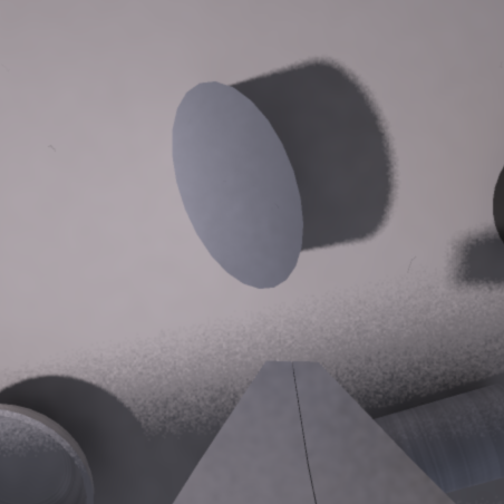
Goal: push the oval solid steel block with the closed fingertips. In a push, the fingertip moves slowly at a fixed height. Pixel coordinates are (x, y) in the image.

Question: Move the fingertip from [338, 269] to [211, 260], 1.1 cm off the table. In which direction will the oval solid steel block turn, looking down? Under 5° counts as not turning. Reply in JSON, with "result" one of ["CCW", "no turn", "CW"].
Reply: {"result": "CW"}
